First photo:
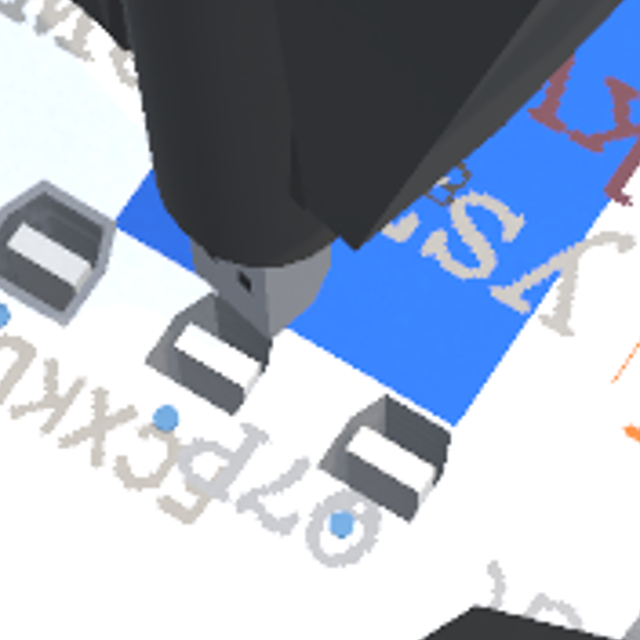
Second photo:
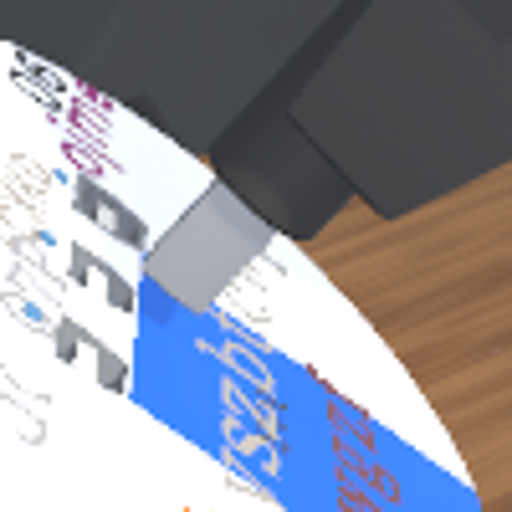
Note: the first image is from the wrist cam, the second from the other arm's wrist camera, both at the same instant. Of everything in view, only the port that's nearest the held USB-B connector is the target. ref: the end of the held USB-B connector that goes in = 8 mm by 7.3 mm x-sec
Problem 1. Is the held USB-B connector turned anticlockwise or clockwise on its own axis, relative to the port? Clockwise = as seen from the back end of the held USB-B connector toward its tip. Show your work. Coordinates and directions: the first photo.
Across its tip, its midline runs from [232, 308] to [304, 243]
Matched to the port, that would run from [240, 314] to [296, 237]
So it's rolled about 12° clockwise
Answer: Clockwise

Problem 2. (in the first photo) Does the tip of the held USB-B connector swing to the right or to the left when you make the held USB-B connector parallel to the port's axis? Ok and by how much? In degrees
Right, 1 deg

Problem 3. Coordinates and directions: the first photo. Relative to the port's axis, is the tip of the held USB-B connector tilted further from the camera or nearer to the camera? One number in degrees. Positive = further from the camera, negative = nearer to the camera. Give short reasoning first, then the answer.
If it were straight, the held USB-B connector would be seen about 29° from end-on
It's seen about 31° from end-on
Its back end leans 31 - 29 = 2° further from the camera, so its tip points nearer to the camera
Answer: -2

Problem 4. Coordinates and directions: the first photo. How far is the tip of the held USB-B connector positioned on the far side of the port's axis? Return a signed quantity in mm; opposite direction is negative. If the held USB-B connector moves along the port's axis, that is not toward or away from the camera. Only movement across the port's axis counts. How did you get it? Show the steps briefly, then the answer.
The first photo: tip at [268, 275], port at [215, 349]
The second photo: tip at [174, 282], port at [101, 279]
Let g be the gap along the axis, d the offset away from the first photo's camera, and s the offset to the right in the first photo
s ≈ 4.6 mm
In the first photo it looks 4.4 mm out along the axis: 0.45 g + 0.89 d - 0.03 s = 4.4
In the second photo it looks 4.3 mm out along the axis: 0.93 g + 0.3 d - 0.22 s = 4.3
Solving: g = 4.9 mm, d = 2.6 mm
Answer: 2.6
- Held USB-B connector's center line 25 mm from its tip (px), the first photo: [249, 49]
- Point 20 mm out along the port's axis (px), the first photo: [191, 207]
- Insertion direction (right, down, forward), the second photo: [-0.60, 0.72, 0.34]
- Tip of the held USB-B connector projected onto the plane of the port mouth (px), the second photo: [143, 317]
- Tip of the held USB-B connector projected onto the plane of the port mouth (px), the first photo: [271, 307]

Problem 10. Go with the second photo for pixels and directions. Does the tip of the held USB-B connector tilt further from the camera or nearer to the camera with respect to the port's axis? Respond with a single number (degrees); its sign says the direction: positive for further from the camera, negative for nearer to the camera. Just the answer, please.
-2
